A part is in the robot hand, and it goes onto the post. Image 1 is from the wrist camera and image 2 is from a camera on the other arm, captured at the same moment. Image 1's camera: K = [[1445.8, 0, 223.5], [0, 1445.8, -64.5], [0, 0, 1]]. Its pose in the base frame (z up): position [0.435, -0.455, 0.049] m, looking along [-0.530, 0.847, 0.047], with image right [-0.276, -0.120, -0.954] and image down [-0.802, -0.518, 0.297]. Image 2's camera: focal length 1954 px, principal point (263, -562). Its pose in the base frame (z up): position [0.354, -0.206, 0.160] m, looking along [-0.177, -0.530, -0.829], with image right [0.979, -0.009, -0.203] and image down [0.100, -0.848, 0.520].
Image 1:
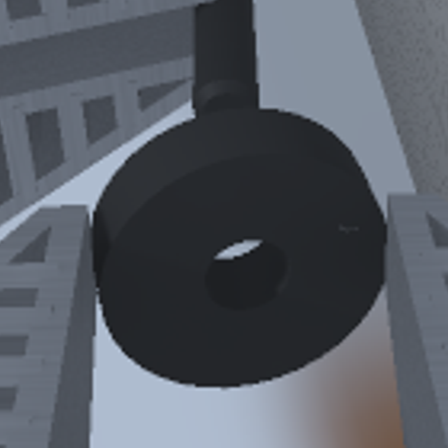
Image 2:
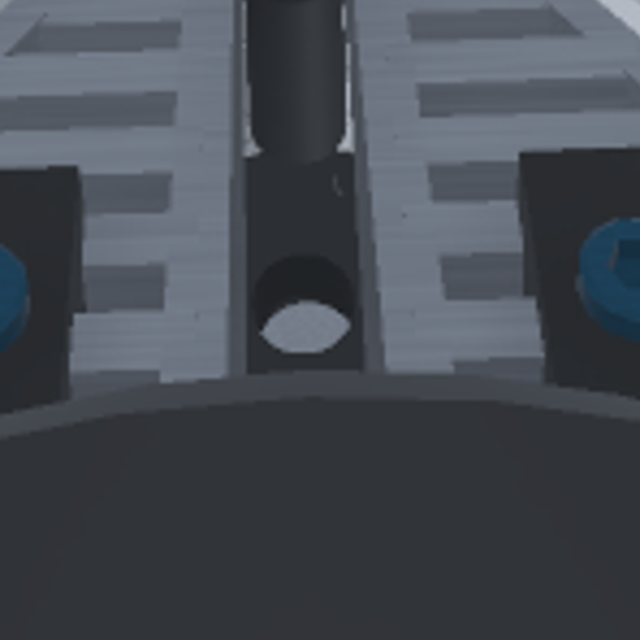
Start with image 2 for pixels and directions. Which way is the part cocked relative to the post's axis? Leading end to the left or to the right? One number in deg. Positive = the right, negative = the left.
-2
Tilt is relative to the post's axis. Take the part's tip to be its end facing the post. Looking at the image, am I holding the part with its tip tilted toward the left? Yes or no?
Yes
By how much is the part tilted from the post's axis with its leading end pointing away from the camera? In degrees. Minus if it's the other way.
-11
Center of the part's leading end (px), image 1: (230, 224)
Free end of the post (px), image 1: (226, 112)
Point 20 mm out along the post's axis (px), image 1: (229, 236)
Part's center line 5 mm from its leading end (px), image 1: (241, 257)
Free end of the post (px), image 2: (298, 136)
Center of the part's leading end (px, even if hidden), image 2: (303, 302)
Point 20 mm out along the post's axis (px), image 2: (305, 320)
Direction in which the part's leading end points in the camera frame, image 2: [-0.06, -0.79, -0.61]
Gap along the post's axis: 18.1 mm
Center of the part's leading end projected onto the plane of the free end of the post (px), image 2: (296, 135)
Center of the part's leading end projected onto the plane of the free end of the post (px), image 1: (227, 113)
